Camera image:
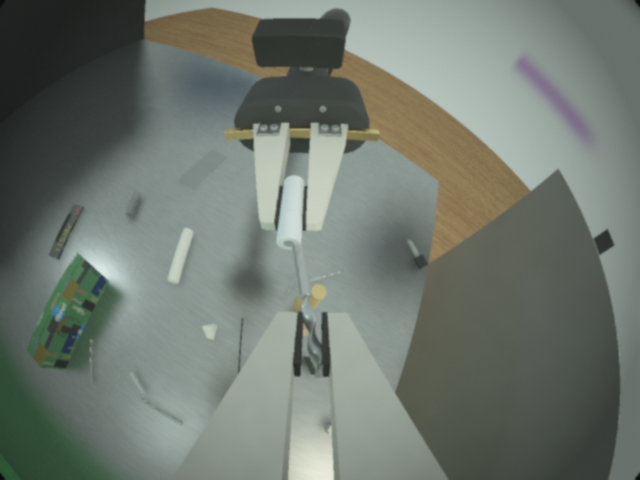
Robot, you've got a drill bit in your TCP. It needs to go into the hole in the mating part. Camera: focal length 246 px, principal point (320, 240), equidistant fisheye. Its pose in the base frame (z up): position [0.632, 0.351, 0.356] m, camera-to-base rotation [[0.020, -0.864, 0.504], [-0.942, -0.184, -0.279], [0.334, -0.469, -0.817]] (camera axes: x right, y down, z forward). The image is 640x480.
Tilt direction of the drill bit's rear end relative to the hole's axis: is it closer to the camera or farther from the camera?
closer
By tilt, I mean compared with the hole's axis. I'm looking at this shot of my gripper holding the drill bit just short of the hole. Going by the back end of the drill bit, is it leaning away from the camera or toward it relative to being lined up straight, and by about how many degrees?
Toward the camera, 10°
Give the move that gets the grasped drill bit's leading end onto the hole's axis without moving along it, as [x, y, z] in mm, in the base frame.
[-0.2, 3.8, -3.3]
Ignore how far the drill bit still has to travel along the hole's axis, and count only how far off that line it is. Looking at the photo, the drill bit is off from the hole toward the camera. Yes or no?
Yes
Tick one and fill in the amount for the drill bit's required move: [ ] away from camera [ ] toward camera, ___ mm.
Away from camera, 2.4 mm
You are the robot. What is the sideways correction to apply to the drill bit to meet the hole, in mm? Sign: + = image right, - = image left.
-4.4 mm
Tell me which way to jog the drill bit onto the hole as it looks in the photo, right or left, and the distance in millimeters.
Left, 4.4 millimeters
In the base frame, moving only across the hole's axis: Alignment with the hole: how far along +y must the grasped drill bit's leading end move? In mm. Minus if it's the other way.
3.8
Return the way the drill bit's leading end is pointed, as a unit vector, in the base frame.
[0.96, 0.13, -0.24]
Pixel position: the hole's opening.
(288, 243)
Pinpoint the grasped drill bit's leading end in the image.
(297, 247)
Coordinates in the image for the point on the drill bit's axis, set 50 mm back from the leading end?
(314, 345)
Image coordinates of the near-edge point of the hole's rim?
(288, 240)
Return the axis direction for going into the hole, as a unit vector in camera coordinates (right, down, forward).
[0.00, -0.84, 0.54]
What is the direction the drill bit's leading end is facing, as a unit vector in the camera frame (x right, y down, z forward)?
[-0.18, -0.74, 0.65]
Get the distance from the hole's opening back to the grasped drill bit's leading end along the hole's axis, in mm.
3.2 mm
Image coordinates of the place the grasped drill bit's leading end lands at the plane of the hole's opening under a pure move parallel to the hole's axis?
(297, 241)
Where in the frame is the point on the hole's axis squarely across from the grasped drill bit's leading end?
(288, 249)
